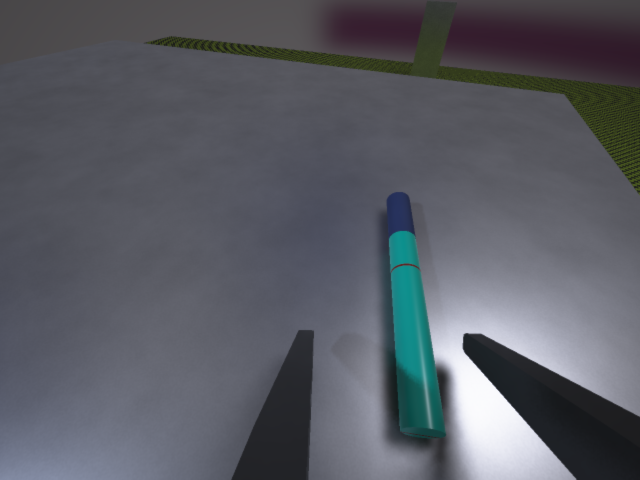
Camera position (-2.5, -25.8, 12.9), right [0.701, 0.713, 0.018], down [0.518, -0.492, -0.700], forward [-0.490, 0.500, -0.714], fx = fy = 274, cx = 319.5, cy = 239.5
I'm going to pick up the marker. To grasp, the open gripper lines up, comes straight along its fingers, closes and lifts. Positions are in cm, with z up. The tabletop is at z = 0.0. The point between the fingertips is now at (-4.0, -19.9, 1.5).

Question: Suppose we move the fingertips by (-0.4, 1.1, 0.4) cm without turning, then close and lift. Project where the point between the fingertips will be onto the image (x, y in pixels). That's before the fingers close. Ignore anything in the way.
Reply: (396, 311)

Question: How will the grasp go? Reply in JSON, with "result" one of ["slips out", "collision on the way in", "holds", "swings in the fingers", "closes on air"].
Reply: {"result": "closes on air"}
